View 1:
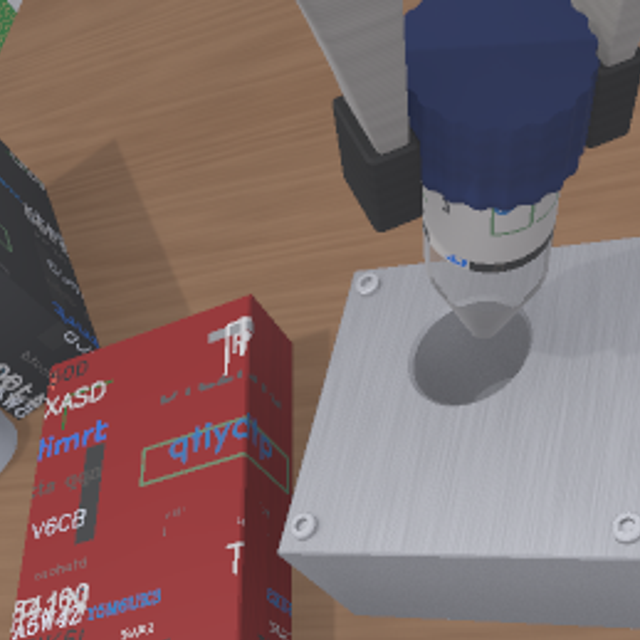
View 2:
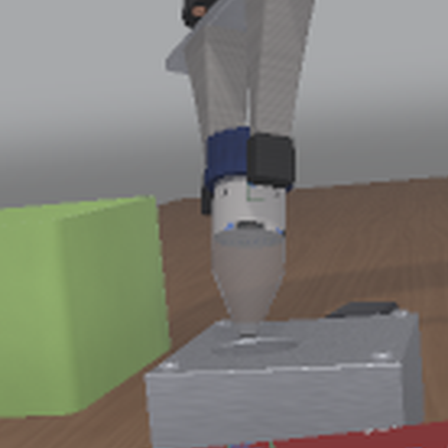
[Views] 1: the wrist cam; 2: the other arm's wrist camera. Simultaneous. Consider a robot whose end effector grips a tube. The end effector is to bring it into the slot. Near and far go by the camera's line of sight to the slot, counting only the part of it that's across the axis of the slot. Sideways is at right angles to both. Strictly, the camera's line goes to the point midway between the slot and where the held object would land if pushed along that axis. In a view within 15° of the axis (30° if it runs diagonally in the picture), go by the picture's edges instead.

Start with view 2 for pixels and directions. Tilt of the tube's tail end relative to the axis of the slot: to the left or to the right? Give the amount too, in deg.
6° right
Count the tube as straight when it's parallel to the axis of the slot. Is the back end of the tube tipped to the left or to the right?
right
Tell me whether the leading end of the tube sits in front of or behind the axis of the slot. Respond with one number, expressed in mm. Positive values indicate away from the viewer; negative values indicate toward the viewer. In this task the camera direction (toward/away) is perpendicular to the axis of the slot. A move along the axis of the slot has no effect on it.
4.3
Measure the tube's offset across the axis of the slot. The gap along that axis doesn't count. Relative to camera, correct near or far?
Near
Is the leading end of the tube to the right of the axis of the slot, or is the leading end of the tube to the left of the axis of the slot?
left
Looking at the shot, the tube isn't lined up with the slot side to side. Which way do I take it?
Right
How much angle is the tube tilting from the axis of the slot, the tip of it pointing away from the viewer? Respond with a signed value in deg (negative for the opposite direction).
-21
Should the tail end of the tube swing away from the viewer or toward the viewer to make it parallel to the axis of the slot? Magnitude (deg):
21° toward
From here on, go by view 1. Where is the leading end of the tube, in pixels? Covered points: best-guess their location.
(483, 327)
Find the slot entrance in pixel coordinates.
(468, 349)
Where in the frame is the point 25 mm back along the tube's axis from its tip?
(487, 241)
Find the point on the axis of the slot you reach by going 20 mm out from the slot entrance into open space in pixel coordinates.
(430, 283)
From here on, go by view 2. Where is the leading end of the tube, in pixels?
(247, 336)
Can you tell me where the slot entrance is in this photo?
(255, 346)
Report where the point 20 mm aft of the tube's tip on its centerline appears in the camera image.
(248, 272)
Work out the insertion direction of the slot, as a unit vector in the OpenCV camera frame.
[0.10, 0.99, 0.07]
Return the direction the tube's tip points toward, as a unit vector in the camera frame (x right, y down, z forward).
[-0.03, 0.96, -0.28]
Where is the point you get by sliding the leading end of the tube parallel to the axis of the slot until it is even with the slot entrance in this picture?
(248, 344)
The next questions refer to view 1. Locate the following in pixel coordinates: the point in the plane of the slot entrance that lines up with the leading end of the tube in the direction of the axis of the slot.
(488, 335)
